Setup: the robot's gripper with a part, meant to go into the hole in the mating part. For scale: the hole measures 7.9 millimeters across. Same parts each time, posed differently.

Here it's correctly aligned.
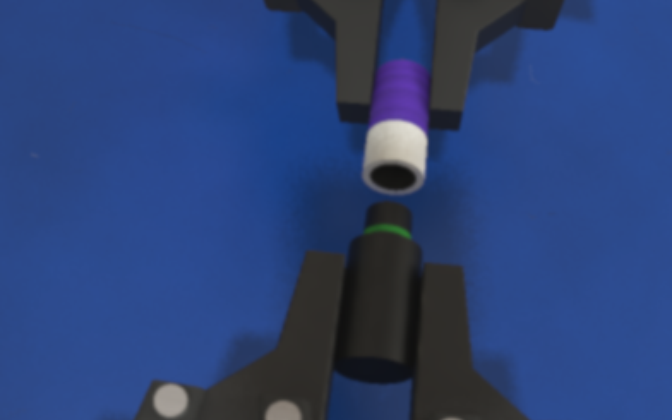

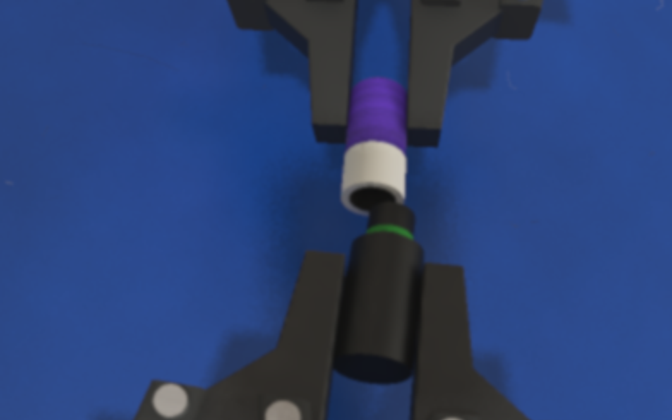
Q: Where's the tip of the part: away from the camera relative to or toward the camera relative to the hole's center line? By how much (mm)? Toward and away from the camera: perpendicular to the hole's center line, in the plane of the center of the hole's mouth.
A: 0 mm

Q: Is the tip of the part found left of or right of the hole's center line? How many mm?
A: right, 3 mm

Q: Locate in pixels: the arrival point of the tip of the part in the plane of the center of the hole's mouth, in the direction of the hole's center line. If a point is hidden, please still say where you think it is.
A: (393, 200)

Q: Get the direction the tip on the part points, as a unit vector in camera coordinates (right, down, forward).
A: [0.11, -0.76, 0.64]

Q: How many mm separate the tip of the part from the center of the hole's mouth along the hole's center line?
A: 3 mm

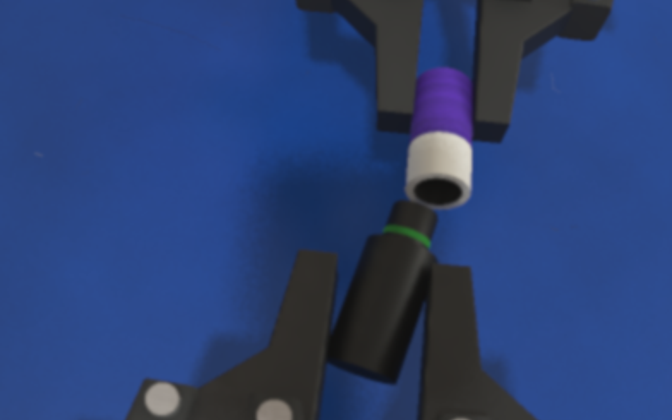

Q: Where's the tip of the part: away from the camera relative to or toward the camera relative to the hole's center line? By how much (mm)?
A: away, 2 mm

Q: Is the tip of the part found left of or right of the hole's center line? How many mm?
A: left, 3 mm

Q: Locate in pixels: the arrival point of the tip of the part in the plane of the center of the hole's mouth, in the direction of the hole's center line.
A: (417, 196)

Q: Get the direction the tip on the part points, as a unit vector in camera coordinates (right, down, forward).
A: [0.32, -0.84, 0.44]

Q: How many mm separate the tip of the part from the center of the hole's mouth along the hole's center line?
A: 3 mm

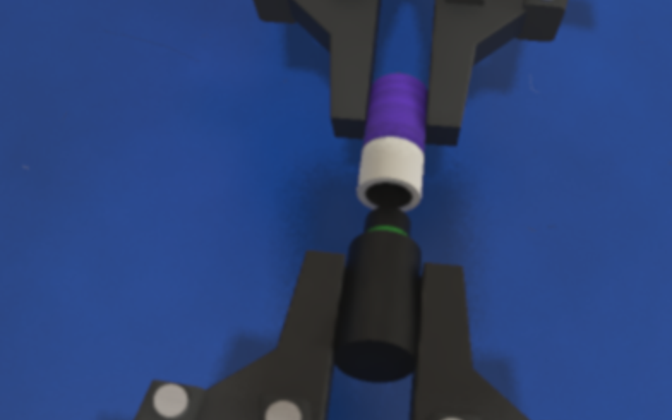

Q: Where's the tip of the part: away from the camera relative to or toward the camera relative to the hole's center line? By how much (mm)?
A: away, 3 mm

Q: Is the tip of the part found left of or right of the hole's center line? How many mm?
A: 0 mm

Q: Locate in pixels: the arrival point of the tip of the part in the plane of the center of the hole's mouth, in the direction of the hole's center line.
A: (389, 205)

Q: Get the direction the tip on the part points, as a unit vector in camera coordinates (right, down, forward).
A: [0.06, -0.65, 0.76]

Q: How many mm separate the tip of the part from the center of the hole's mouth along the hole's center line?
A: 3 mm

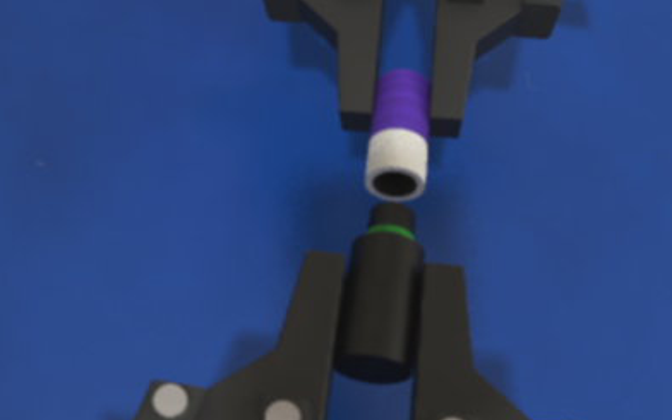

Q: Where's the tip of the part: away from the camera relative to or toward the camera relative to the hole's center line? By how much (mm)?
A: toward, 3 mm

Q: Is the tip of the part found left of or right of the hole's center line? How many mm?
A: 0 mm

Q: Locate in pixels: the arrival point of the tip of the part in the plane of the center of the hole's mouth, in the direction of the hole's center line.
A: (396, 173)

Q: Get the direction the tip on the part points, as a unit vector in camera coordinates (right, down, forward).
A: [0.11, -0.76, 0.64]

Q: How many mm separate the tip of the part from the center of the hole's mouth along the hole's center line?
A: 8 mm

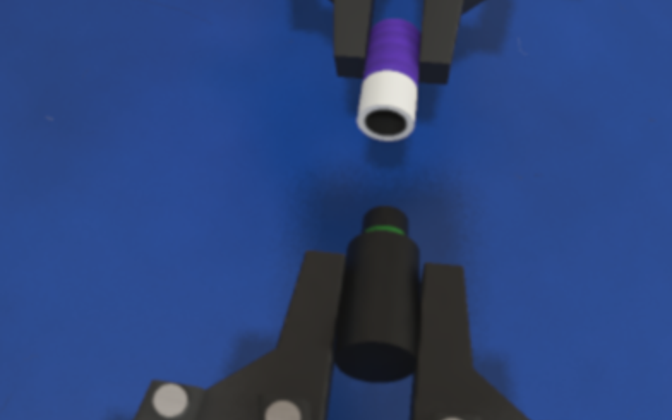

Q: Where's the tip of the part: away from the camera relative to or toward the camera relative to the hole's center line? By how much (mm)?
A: toward, 1 mm

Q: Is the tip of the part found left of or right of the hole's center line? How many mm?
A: right, 2 mm

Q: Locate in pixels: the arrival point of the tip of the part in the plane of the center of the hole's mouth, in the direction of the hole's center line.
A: (396, 119)

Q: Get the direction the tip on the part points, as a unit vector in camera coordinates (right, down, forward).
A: [0.04, -0.66, 0.75]

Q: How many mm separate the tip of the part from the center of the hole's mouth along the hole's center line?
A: 21 mm

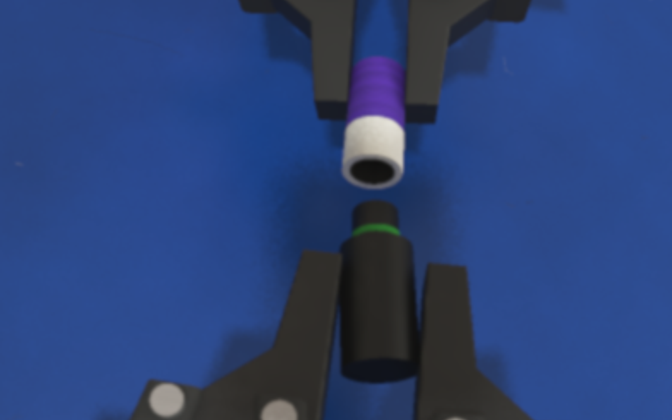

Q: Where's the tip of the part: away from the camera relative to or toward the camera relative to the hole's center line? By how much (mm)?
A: toward, 2 mm

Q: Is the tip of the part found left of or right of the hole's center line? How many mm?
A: right, 1 mm

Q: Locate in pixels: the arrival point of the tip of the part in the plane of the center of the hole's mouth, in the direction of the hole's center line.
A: (377, 164)

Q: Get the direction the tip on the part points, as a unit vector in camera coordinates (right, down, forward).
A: [-0.04, -0.79, 0.61]

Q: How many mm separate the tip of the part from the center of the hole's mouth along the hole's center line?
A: 9 mm

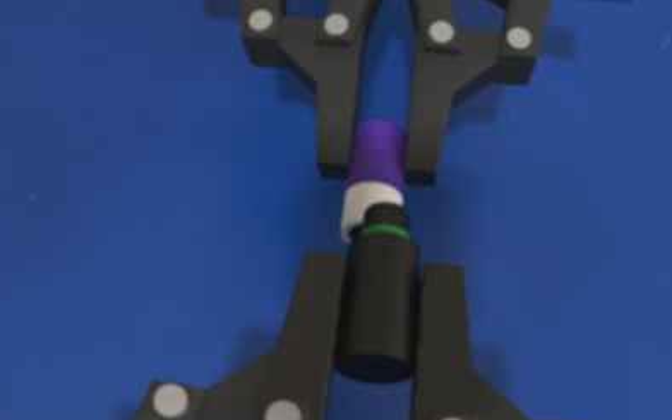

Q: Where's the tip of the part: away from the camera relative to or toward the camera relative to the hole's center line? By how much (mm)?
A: toward, 12 mm

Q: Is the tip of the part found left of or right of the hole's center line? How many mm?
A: right, 3 mm

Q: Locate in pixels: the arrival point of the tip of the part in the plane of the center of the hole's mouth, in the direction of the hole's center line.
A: (388, 201)

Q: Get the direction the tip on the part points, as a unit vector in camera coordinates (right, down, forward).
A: [0.06, -0.76, 0.65]

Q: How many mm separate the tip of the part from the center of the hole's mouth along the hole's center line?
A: 3 mm
